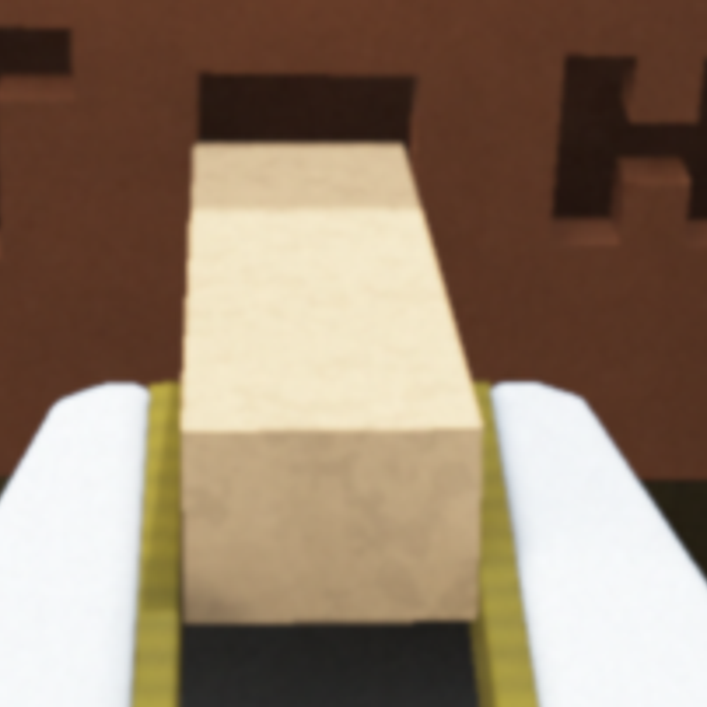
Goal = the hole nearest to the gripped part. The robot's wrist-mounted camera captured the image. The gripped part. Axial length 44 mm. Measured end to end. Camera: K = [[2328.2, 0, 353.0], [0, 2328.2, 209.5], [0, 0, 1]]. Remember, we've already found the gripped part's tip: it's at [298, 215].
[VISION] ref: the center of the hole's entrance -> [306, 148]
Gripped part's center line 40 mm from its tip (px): [327, 487]
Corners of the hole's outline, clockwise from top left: [197, 72], [419, 75], [411, 222], [196, 219]
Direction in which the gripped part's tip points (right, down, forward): [-0.05, -0.28, 0.96]
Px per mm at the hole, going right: 16.1
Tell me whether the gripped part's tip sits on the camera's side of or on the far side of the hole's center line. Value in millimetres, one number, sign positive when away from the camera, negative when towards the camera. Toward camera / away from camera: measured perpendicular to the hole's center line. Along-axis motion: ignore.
-0.5
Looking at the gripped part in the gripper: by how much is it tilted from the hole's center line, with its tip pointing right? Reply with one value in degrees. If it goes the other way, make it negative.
-1
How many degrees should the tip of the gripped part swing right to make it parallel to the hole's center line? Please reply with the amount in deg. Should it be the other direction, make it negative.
+1
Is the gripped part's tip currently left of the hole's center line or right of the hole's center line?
Left
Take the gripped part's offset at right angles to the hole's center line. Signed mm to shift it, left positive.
-0.7 mm
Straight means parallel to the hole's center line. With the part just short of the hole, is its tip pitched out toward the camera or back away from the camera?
Back away from the camera
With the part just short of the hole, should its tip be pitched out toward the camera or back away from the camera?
Out toward the camera
